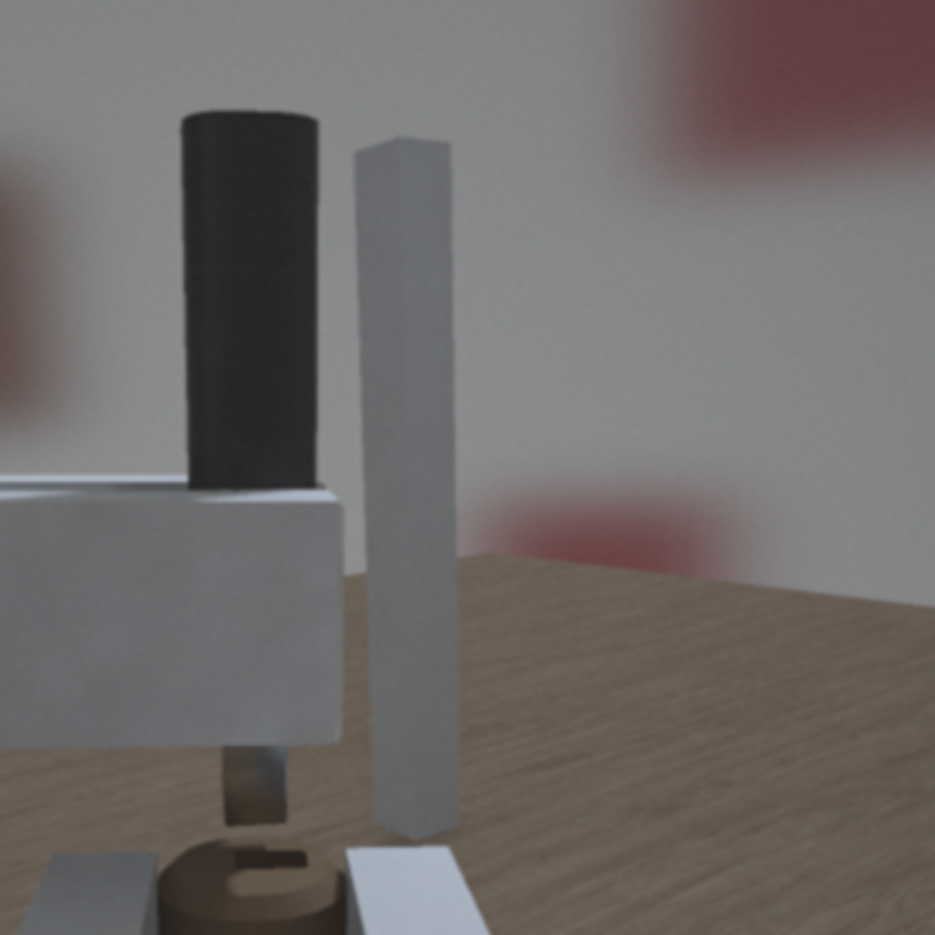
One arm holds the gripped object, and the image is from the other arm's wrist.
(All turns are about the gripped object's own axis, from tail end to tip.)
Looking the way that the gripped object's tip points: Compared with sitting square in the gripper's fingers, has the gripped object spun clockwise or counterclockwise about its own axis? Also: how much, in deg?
counterclockwise, 5.3°
